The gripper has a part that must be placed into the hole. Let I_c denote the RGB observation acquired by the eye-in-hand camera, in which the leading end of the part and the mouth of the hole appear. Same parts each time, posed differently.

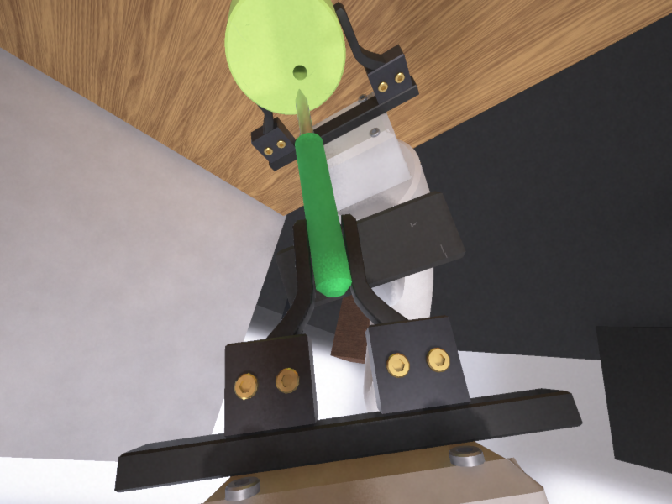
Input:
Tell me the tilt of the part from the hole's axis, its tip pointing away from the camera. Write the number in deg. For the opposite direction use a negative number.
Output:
-6
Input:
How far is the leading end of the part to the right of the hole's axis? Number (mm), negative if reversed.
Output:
-1.1
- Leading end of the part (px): [299, 89]
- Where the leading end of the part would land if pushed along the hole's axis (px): [295, 62]

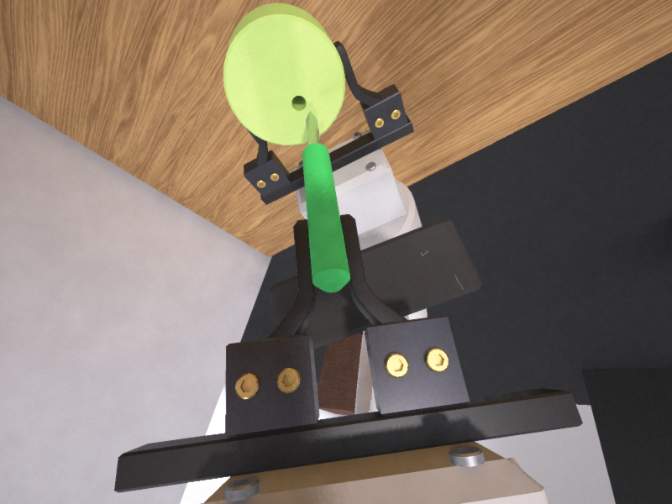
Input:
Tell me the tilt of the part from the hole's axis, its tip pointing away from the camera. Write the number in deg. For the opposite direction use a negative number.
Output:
-4
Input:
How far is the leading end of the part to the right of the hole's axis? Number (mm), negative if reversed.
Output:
3.3
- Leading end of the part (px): [310, 111]
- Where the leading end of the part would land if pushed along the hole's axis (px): [308, 102]

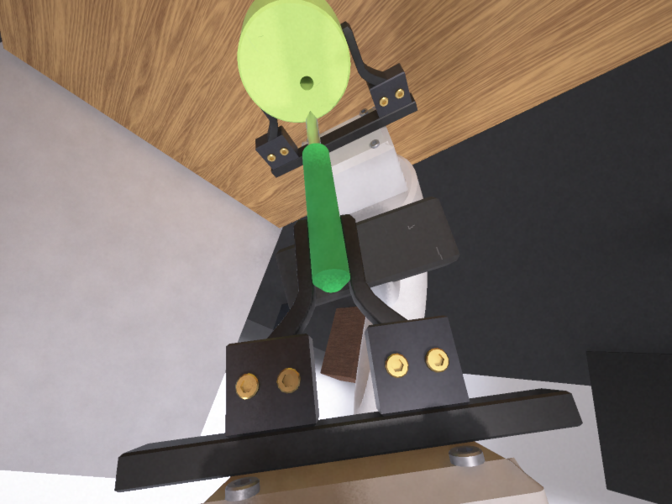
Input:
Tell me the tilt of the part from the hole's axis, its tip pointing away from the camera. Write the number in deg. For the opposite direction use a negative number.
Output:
0
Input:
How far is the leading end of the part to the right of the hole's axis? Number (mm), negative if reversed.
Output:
0.0
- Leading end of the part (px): [310, 111]
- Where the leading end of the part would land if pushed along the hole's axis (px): [306, 83]

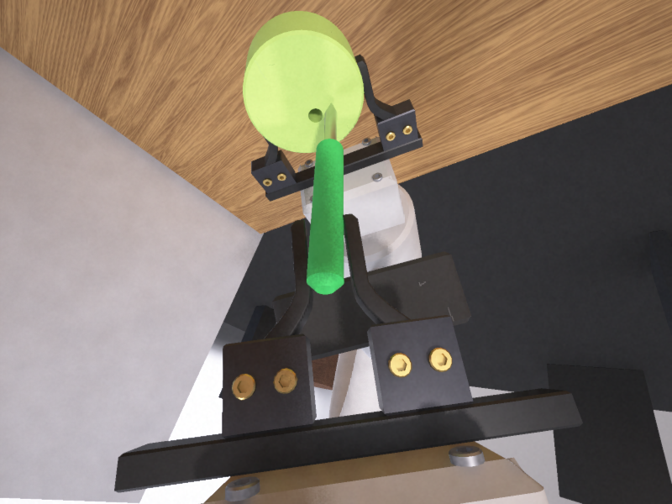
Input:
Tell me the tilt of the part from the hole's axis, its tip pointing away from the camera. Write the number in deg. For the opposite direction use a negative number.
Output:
-2
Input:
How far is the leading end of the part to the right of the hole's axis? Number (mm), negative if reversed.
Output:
6.4
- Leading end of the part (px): [331, 103]
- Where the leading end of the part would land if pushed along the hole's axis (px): [330, 97]

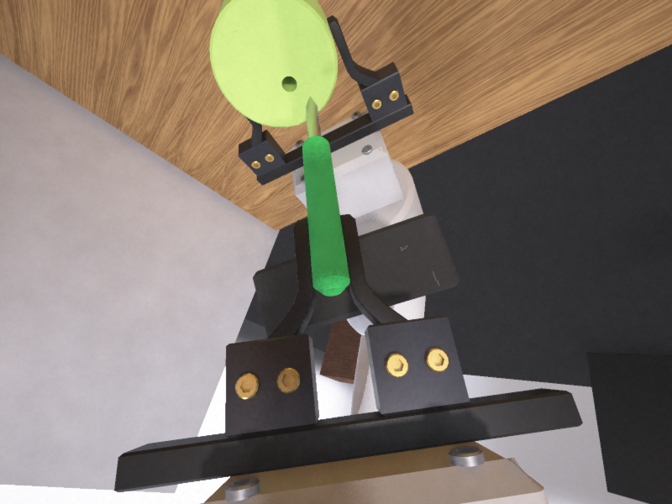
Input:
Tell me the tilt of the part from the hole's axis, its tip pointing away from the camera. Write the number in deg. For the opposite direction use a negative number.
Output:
-6
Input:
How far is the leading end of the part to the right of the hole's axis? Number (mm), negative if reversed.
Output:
6.9
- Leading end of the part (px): [310, 97]
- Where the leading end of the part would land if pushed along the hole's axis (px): [308, 83]

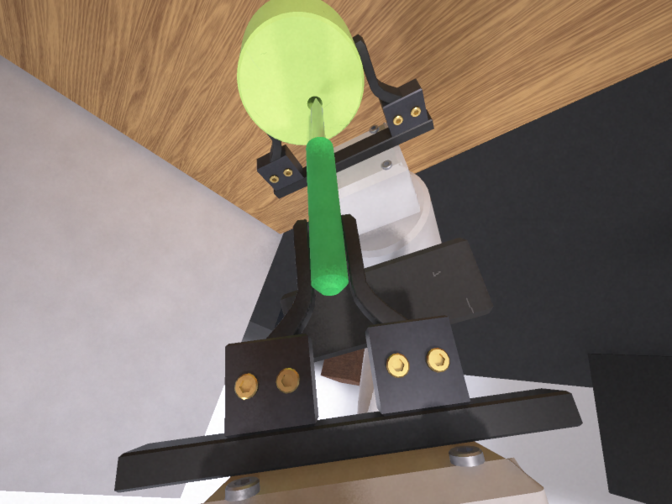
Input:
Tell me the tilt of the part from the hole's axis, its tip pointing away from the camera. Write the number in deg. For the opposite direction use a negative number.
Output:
-5
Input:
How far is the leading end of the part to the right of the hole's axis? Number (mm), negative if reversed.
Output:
0.6
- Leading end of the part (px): [315, 99]
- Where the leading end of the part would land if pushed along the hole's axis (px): [315, 95]

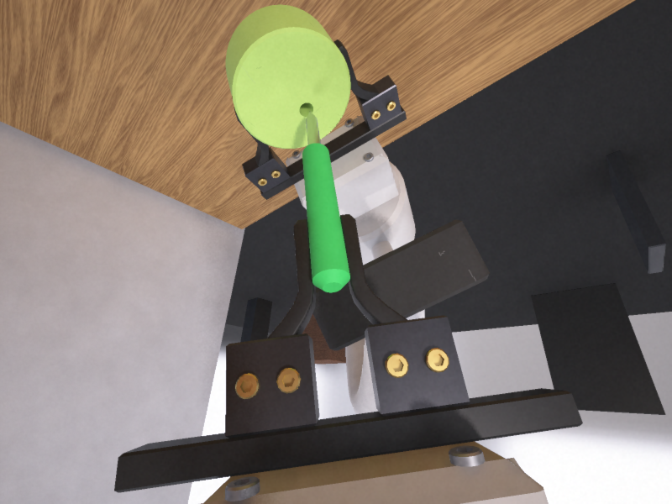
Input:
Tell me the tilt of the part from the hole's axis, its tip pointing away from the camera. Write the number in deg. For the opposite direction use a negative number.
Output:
7
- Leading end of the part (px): [310, 111]
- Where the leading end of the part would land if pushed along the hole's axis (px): [305, 101]

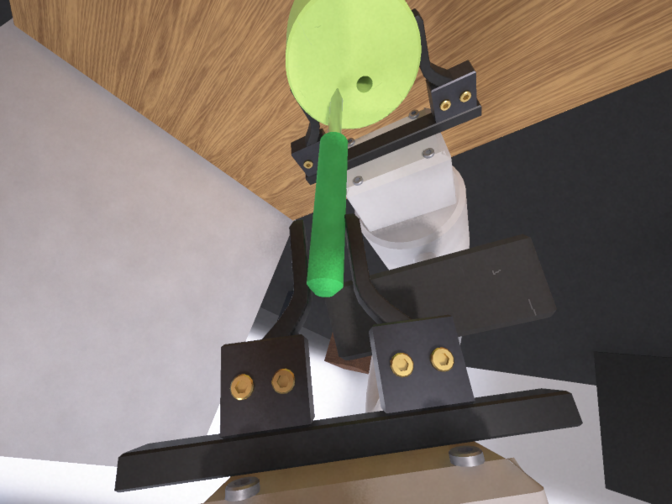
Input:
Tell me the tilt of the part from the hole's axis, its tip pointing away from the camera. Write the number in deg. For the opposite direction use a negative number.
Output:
-5
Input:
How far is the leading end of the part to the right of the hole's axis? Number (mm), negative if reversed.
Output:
-9.1
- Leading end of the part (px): [337, 88]
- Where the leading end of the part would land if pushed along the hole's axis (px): [337, 88]
